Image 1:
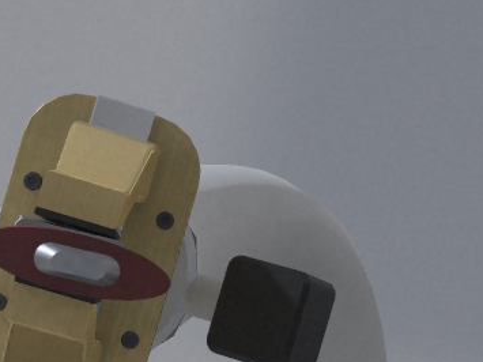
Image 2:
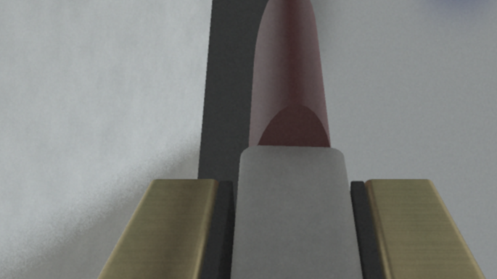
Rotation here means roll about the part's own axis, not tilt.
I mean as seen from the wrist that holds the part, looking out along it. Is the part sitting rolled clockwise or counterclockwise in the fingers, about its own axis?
Clockwise
